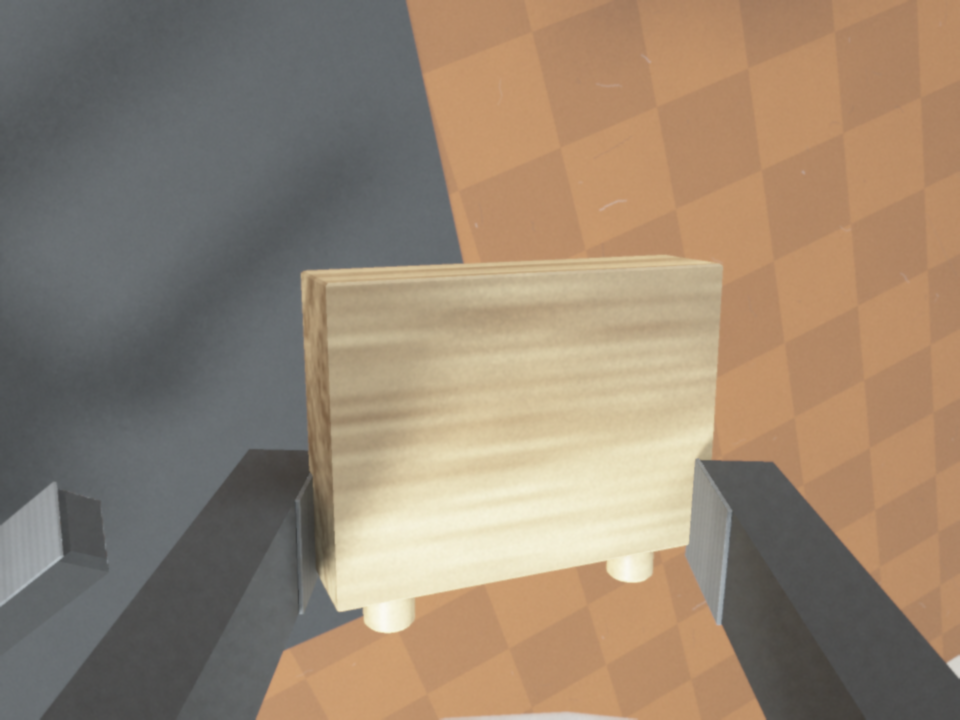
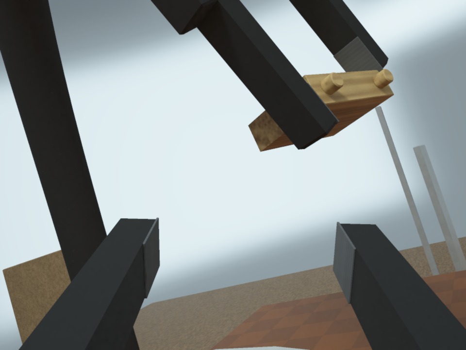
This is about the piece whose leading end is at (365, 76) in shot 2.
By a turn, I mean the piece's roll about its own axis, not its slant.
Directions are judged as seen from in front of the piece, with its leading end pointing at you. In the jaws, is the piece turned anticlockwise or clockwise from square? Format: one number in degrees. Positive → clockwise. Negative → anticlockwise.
23
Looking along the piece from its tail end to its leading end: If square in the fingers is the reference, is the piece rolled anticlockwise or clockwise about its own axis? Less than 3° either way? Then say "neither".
Anticlockwise
